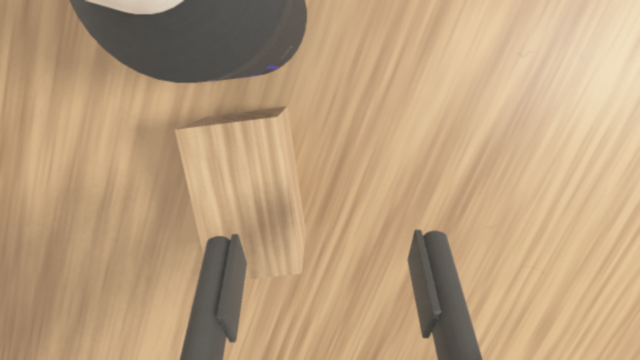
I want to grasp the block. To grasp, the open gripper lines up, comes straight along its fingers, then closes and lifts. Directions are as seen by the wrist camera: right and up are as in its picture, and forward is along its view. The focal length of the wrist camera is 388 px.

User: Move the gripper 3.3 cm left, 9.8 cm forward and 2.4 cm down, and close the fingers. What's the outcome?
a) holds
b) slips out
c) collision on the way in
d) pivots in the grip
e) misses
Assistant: e
